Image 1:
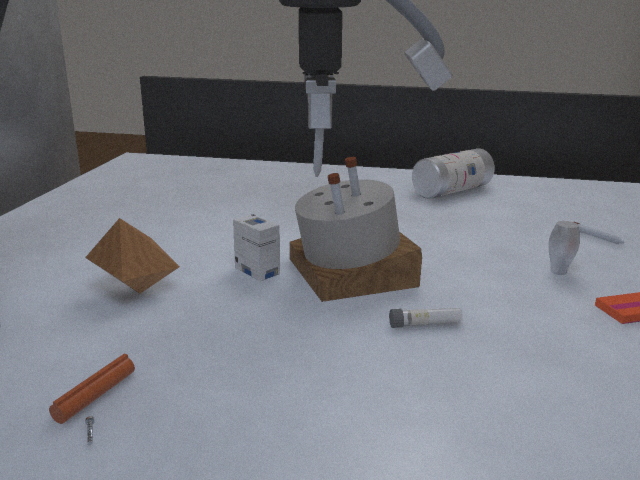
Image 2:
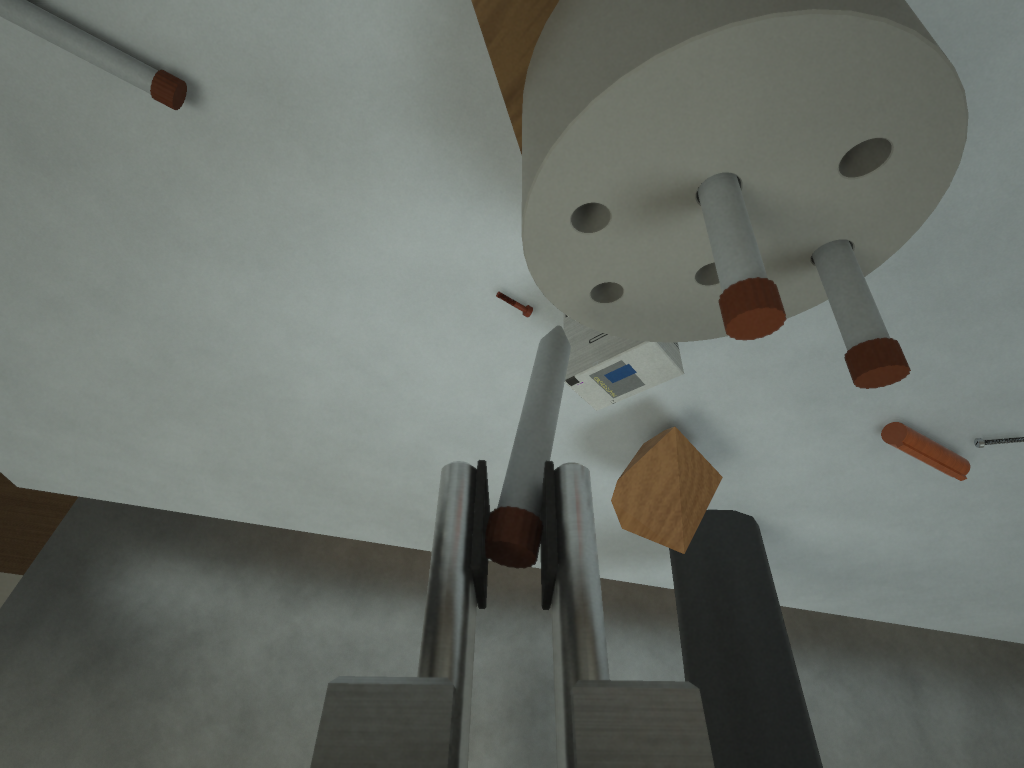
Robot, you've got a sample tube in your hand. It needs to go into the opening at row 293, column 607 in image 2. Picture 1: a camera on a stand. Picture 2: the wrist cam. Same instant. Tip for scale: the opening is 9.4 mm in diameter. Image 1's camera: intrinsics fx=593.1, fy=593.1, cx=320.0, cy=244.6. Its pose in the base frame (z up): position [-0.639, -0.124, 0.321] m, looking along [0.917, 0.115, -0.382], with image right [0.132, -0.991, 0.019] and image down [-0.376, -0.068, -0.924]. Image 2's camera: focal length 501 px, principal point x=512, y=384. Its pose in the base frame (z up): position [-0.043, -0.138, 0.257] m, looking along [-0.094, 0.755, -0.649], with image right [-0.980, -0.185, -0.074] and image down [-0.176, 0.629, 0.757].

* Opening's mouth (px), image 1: x=318, y=194
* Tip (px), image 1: x=316, y=177
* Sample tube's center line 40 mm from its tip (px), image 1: x=319, y=136
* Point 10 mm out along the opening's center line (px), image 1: x=317, y=184
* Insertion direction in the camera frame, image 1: [0.18, 0.88, 0.44]
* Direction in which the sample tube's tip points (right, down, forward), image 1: [-0.06, 0.96, 0.25]
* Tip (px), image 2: x=558, y=328
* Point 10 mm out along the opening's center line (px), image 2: x=609, y=322
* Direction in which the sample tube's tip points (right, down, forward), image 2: [0.20, -0.71, 0.67]
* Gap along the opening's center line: 0.0130 m
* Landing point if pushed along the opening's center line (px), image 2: x=557, y=291
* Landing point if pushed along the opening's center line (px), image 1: x=319, y=188
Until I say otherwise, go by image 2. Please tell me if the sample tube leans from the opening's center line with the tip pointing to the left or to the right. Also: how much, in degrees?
Right, 8°
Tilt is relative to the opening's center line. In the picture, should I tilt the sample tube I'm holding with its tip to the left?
Yes
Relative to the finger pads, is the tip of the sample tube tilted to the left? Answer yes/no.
No
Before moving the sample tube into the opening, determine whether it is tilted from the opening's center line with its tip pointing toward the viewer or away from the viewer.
Away
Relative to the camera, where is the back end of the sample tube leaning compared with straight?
Toward the camera
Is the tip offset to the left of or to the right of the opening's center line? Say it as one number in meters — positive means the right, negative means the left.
-0.0139
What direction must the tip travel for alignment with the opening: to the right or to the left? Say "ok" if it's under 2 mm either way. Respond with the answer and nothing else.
Right
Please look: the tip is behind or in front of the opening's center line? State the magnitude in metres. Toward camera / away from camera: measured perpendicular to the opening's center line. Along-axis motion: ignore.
In front, 0.0032 m
